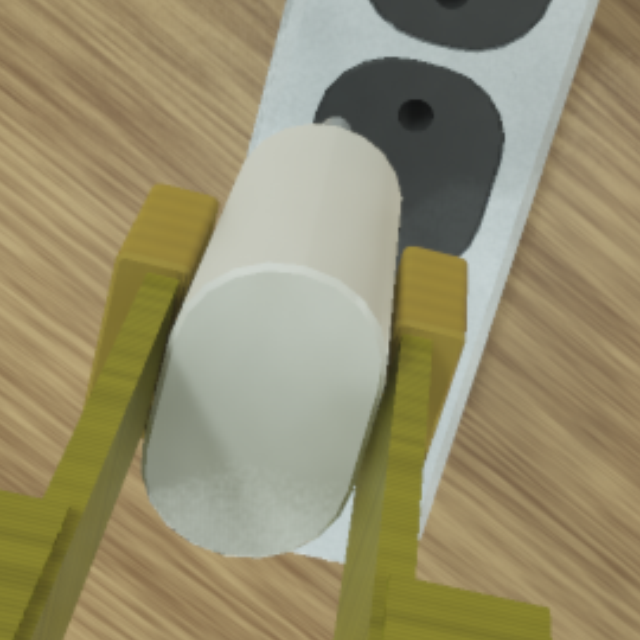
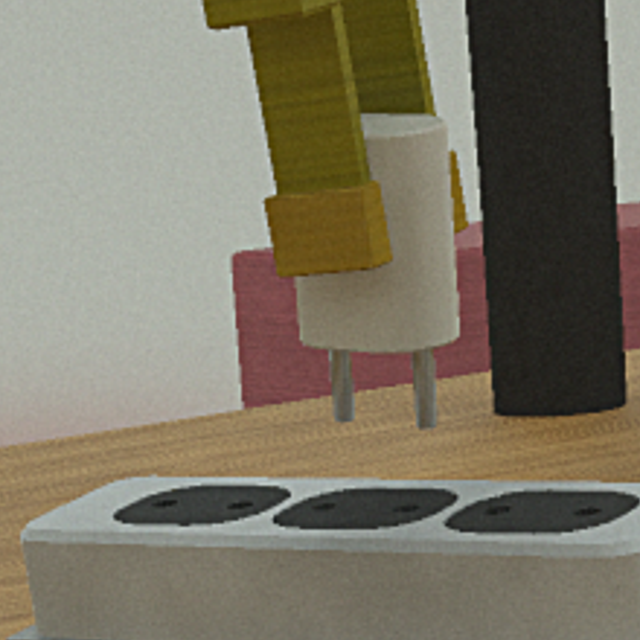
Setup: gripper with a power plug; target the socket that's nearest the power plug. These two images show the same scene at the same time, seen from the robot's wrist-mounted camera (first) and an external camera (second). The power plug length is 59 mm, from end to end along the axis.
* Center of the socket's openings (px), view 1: (399, 170)
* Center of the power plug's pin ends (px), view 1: (319, 191)
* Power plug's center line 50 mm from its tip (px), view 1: (274, 371)
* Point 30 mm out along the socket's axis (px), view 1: (387, 267)
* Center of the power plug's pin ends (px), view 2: (385, 423)
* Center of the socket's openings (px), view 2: (365, 507)
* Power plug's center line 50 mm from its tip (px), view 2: (367, 170)
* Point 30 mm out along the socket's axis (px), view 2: (344, 358)
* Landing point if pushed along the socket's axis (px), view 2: (394, 492)
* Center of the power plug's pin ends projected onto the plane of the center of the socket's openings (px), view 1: (329, 151)

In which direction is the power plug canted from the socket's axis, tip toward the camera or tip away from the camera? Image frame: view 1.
Away

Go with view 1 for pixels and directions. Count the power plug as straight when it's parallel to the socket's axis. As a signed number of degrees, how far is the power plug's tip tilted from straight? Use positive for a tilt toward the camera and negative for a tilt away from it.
-4°

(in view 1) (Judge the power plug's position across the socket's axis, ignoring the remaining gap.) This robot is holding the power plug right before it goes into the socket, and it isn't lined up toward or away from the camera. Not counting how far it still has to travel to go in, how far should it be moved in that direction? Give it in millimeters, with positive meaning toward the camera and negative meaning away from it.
-1 mm
